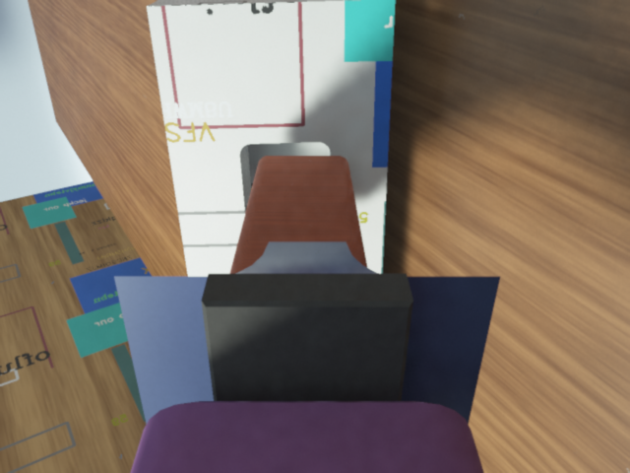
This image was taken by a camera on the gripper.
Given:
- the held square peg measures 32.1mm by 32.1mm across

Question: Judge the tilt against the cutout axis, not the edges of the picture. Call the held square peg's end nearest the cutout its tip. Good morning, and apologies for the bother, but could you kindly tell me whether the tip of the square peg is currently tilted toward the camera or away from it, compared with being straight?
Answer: Away
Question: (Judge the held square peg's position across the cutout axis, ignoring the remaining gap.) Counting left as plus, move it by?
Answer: 7 mm
